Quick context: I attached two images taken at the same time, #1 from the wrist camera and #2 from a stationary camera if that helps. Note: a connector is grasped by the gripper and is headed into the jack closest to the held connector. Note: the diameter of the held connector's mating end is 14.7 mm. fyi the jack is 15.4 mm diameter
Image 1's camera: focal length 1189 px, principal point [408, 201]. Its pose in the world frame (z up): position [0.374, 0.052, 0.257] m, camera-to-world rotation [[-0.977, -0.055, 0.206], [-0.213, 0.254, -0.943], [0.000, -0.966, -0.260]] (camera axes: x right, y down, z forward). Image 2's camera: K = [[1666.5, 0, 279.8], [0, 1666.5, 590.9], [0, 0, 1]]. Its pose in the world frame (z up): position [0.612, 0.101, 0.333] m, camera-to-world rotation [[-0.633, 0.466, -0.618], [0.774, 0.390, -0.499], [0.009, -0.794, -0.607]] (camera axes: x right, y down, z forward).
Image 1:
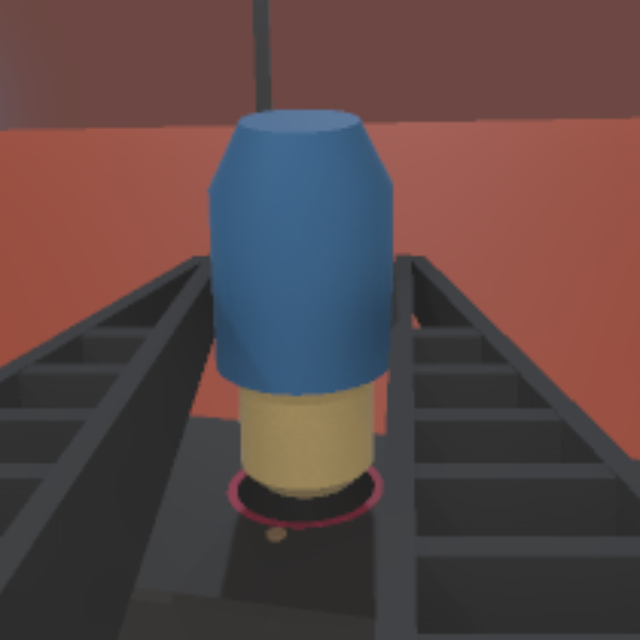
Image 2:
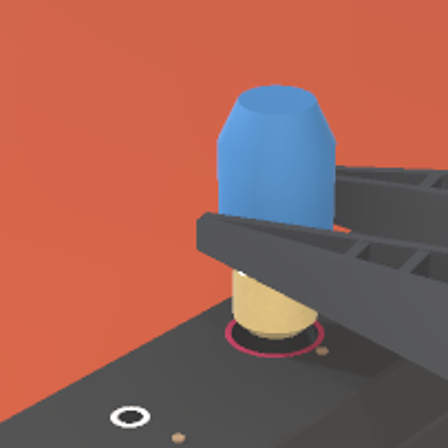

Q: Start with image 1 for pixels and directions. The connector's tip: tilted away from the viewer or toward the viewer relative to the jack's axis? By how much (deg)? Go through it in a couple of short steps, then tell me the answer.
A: If it were straight, the connector would be seen about 62° from end-on
It's seen about 62° from end-on
Its top leans 62 - 62 = 0°
Final answer: 0°
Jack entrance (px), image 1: [306, 487]
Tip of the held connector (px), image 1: [308, 474]
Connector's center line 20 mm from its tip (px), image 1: [304, 306]
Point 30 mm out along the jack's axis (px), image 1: [299, 230]
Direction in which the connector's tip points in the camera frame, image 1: [0.00, 0.97, 0.26]
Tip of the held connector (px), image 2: [275, 324]
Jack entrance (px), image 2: [274, 332]
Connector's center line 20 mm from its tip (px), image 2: [276, 218]
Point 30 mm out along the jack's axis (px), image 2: [276, 170]
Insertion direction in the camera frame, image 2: [-0.01, 0.79, 0.61]
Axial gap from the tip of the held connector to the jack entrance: 1.5 mm
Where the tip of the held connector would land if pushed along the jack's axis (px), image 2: [275, 332]
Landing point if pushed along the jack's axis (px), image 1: [308, 487]
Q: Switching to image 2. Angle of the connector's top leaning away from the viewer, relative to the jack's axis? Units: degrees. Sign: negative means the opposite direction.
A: 0
